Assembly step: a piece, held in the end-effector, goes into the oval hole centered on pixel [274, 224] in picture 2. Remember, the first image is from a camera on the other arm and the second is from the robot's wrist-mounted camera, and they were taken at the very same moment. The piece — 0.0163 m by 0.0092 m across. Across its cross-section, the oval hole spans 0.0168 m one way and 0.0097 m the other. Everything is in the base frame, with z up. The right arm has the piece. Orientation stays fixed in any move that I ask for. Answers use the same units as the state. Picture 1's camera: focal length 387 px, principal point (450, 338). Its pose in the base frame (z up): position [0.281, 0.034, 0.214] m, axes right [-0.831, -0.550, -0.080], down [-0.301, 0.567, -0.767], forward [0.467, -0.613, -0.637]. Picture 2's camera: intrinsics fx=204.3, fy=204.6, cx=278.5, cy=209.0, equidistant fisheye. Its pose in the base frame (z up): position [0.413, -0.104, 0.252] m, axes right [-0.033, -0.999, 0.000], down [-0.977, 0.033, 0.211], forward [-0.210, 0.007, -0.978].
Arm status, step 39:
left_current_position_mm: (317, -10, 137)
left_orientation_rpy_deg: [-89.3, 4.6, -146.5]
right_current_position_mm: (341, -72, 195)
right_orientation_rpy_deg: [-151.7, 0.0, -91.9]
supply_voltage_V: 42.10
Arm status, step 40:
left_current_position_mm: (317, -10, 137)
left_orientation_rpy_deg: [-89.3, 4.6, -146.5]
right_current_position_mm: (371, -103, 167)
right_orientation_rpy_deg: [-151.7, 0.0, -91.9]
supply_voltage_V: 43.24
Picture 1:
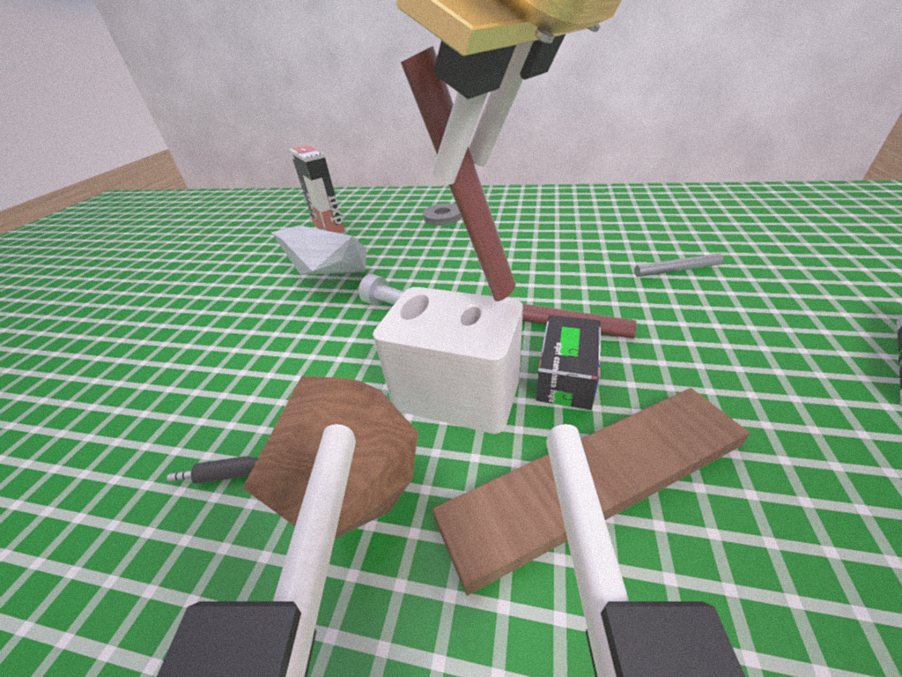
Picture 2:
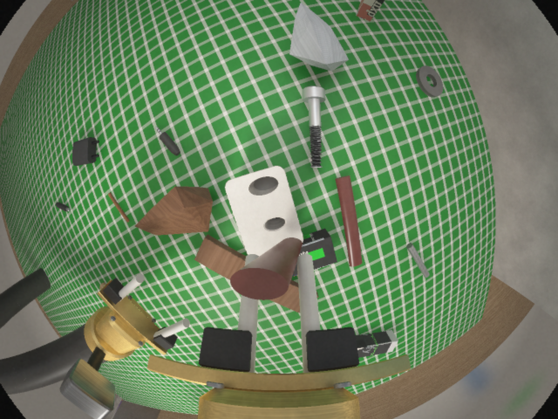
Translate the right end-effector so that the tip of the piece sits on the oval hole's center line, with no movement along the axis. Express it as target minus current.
(13, 13, 0)

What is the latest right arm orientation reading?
[-151.7, 0.0, -91.9]
